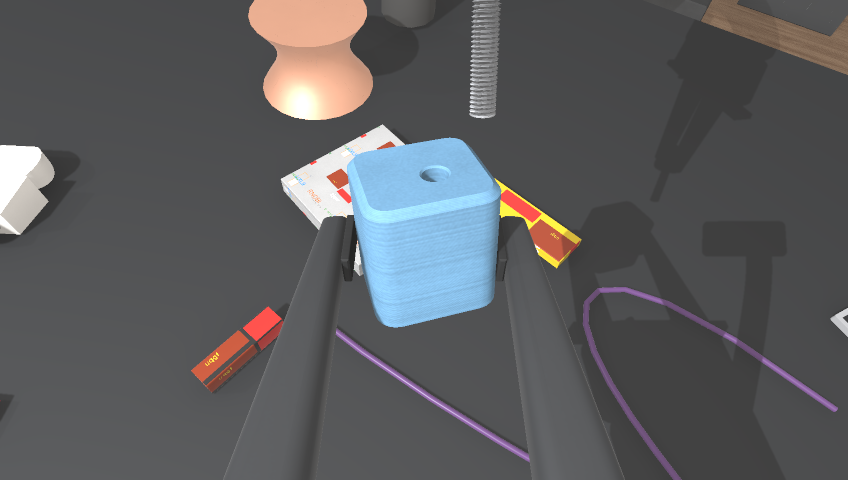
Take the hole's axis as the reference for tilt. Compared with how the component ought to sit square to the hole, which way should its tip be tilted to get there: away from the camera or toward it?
Away from the camera
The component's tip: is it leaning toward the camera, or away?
toward
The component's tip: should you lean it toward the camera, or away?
away
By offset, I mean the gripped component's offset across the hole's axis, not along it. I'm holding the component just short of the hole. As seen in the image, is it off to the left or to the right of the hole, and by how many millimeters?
To the right, 10.9 mm
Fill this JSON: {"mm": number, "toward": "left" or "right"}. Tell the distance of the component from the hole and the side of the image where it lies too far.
{"mm": 10.9, "toward": "right"}
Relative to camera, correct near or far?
Far
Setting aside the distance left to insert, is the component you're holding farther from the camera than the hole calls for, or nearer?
Nearer
